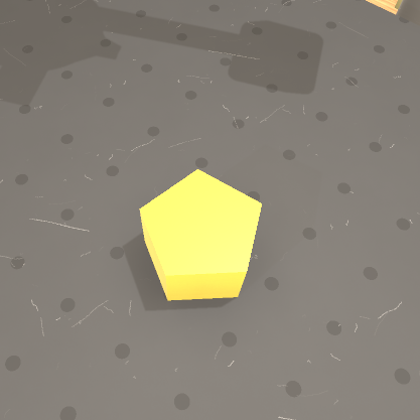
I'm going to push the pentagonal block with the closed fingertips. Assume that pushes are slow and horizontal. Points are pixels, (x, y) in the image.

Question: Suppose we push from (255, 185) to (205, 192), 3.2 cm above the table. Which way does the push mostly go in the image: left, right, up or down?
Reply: left

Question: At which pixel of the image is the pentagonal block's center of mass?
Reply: (200, 240)

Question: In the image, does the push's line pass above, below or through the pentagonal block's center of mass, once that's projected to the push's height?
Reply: Above it

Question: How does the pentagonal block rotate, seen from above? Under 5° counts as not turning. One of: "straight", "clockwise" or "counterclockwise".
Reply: counterclockwise
